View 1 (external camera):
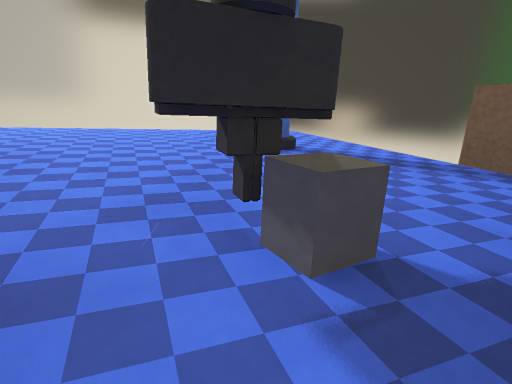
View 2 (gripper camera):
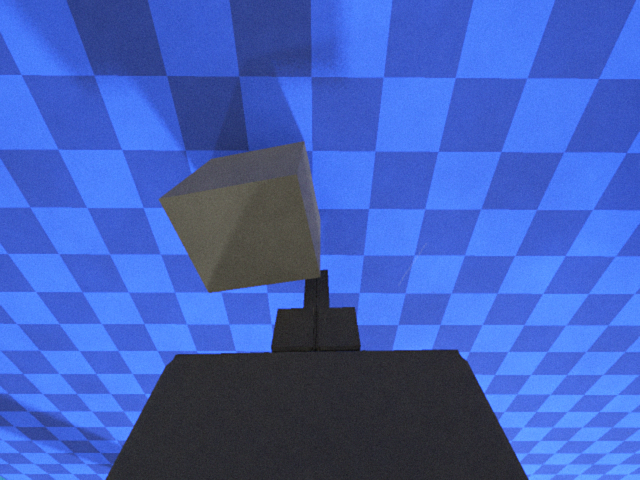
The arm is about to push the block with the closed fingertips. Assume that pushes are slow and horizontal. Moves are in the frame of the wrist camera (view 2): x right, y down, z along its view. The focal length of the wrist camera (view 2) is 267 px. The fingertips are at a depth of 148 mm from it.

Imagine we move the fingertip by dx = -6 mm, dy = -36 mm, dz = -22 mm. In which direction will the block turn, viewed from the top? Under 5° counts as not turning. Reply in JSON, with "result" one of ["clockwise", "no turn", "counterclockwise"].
{"result": "counterclockwise"}
